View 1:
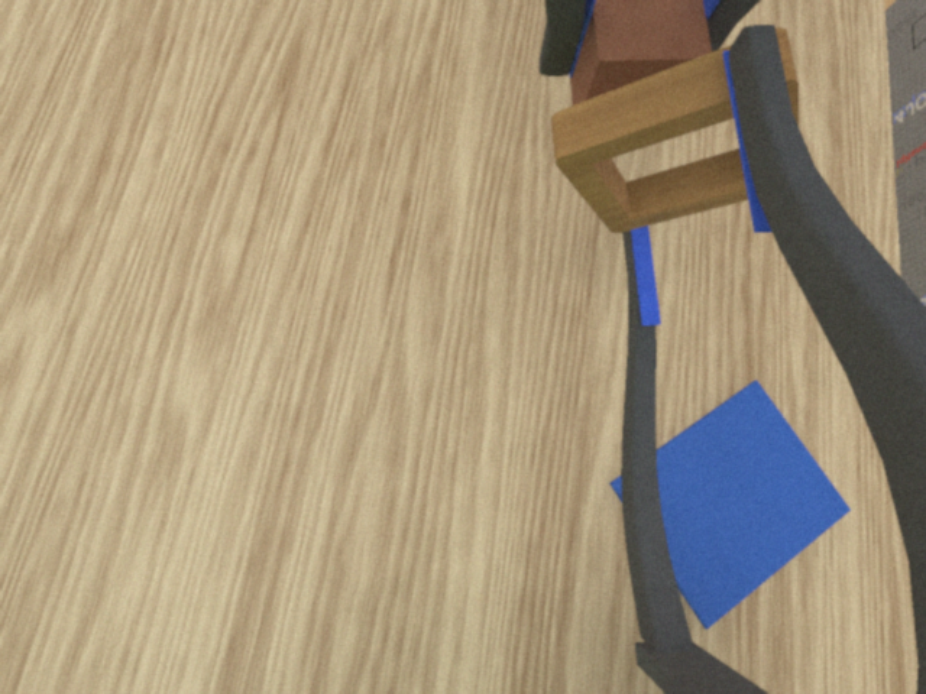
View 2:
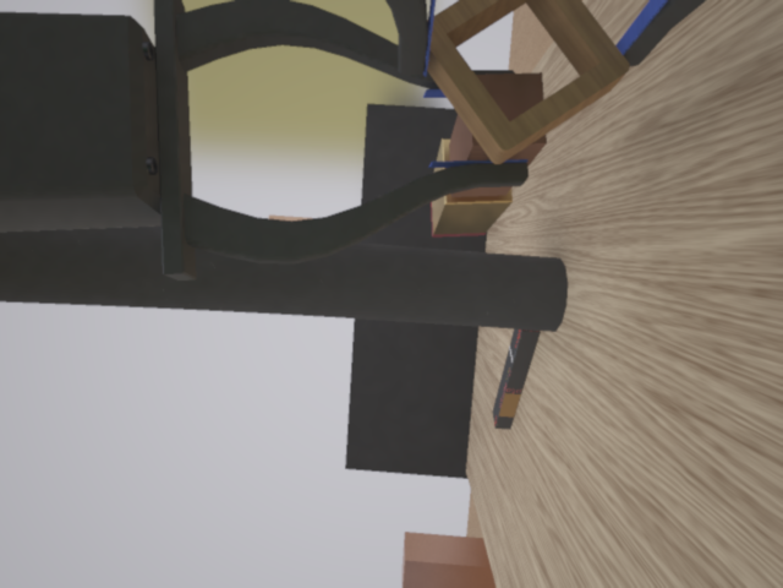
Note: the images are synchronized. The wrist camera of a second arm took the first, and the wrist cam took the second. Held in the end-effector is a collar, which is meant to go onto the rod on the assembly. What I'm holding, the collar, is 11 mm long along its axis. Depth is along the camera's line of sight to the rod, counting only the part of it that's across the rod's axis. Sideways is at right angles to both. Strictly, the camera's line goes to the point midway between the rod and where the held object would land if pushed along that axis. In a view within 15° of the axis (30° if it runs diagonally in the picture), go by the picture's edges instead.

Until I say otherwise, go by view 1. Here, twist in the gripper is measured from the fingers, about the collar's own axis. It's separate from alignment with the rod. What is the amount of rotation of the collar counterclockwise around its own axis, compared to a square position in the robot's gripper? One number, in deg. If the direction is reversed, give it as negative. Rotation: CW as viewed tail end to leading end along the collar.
+32

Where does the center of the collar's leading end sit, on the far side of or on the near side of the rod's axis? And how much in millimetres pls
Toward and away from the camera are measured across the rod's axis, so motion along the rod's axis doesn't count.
far side, 3.3 mm

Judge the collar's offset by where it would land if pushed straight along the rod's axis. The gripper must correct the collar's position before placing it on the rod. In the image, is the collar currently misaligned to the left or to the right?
To the right

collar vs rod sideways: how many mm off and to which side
7.2 mm, right

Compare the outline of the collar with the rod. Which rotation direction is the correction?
Clockwise

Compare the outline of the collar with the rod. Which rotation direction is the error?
Counterclockwise

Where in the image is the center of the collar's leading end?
[677, 131]

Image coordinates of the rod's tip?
[637, 97]

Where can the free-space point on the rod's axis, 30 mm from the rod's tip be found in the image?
[653, 218]

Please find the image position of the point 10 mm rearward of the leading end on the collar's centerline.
[682, 171]

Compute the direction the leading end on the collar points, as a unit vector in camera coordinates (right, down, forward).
[-0.04, -0.97, 0.23]

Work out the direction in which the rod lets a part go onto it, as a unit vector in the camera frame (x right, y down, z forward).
[-0.04, -0.97, 0.23]

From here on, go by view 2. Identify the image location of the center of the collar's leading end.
[513, 69]

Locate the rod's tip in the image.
[507, 108]

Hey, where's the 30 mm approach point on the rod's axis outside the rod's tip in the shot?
[535, 52]

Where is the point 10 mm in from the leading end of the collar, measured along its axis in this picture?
[522, 49]

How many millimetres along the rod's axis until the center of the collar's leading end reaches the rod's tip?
8.8 mm

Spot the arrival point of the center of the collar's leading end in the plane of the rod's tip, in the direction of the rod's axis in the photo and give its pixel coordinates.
[506, 85]

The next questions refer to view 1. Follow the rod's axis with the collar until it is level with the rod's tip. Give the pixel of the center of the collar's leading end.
[672, 97]

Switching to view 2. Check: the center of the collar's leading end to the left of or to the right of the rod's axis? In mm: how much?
left, 3.5 mm

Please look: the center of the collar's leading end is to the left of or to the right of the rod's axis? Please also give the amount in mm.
left, 3.5 mm
